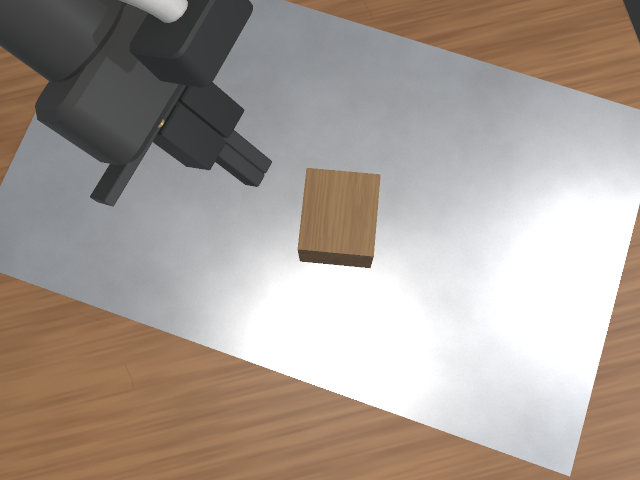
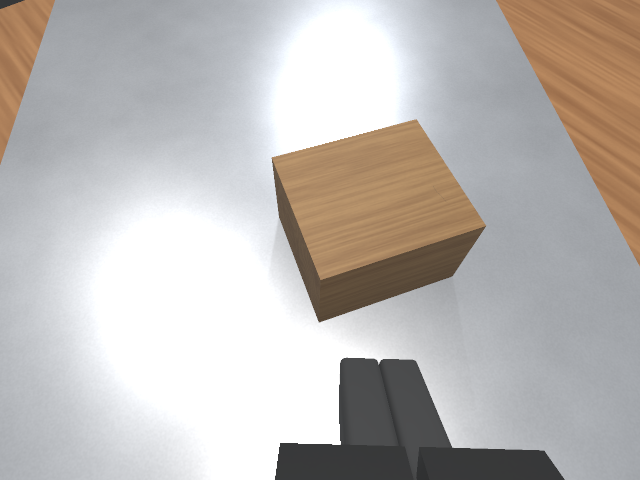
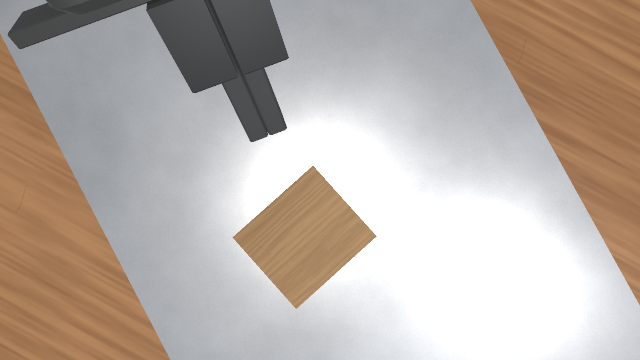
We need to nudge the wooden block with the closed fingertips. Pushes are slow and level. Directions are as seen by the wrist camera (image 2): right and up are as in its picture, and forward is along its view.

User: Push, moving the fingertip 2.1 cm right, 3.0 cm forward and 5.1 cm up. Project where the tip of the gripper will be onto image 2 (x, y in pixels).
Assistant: (429, 189)

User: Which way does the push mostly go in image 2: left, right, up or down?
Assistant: up

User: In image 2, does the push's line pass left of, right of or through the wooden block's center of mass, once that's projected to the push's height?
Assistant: Right of it

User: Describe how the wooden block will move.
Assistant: It slides, and turns counterclockwise by about 25° (seen from above).

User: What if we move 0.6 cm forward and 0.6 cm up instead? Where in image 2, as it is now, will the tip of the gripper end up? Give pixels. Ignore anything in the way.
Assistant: (373, 354)

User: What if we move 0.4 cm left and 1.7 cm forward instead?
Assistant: (355, 364)

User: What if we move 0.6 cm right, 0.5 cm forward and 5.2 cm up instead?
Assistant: (396, 176)

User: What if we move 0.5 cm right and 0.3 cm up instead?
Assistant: (397, 373)
